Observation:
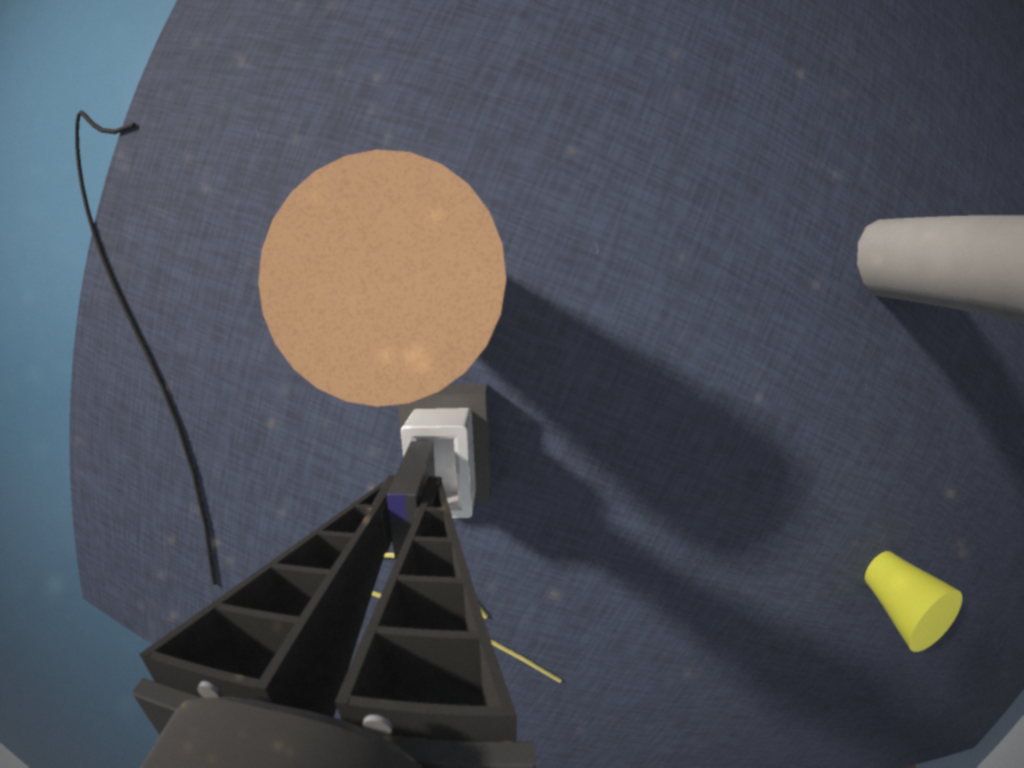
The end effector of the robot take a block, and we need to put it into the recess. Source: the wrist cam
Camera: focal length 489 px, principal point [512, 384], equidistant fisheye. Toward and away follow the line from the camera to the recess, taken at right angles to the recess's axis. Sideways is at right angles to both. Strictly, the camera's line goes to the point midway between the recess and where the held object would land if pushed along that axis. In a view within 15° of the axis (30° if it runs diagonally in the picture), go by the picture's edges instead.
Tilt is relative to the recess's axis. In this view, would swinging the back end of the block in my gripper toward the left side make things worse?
No
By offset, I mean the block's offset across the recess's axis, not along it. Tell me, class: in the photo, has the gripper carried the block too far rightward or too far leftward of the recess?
It has carried it too far leftward.
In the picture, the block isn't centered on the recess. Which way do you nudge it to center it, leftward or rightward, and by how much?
Rightward, 7 mm
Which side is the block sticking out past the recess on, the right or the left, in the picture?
left
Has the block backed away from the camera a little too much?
No
